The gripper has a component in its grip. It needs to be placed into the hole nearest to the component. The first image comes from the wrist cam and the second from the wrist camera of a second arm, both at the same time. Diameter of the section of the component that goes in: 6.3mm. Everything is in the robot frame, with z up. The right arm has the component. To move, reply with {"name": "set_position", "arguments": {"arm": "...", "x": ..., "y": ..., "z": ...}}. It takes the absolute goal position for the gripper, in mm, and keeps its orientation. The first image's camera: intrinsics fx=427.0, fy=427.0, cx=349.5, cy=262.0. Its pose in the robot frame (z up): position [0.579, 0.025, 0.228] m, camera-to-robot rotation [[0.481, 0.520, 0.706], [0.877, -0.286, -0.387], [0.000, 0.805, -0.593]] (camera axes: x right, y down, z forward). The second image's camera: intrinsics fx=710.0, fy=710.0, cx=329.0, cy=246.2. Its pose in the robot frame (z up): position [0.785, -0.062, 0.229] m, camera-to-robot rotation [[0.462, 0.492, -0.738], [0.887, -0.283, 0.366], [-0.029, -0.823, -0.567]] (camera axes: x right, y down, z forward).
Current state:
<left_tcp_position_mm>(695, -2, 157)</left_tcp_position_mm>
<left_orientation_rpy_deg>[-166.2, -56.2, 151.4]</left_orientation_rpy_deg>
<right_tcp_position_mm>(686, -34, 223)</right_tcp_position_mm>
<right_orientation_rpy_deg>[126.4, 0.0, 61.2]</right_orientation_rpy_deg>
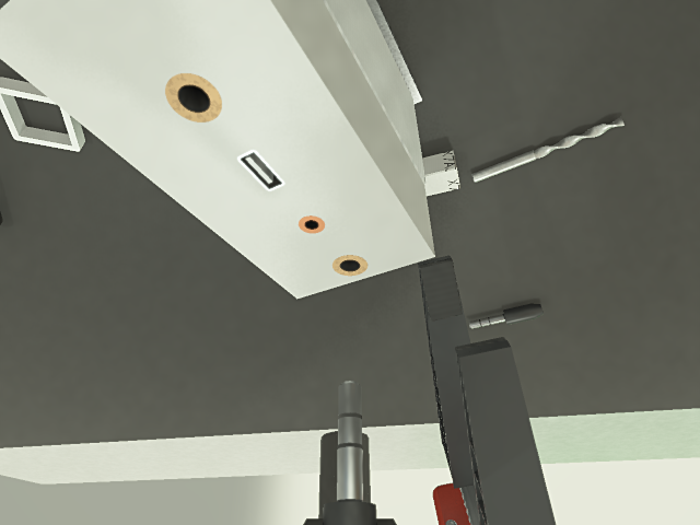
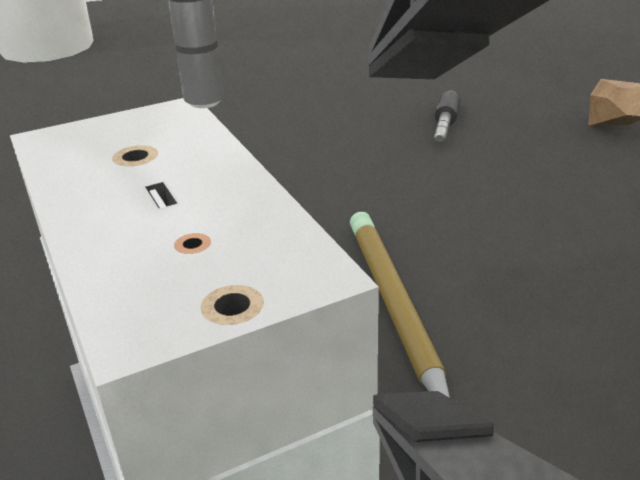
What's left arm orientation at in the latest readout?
[-166.2, -56.2, 151.4]
